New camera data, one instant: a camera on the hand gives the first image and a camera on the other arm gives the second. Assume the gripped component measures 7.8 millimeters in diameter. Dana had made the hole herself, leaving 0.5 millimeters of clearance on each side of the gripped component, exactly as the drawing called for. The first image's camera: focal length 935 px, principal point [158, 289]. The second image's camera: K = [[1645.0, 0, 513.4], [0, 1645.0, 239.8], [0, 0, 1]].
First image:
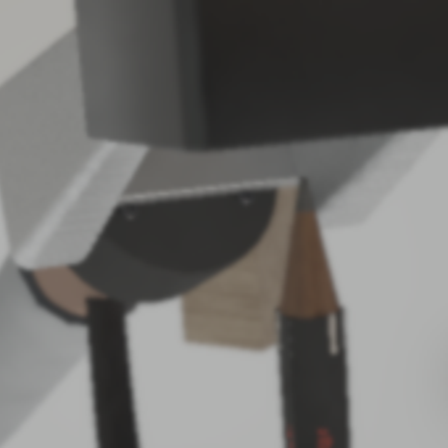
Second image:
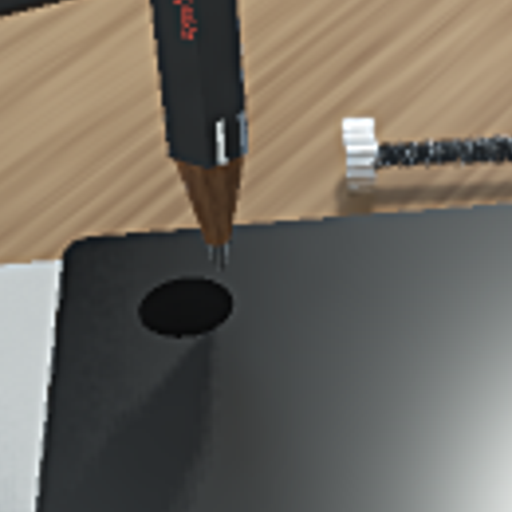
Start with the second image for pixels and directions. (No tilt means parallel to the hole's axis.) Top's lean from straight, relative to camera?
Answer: 3° toward the camera.
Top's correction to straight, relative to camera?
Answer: 3° away from the camera.
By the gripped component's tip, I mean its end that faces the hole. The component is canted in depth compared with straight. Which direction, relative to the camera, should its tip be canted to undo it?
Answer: Toward the camera
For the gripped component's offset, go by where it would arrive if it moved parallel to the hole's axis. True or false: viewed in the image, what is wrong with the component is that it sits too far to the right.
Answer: True
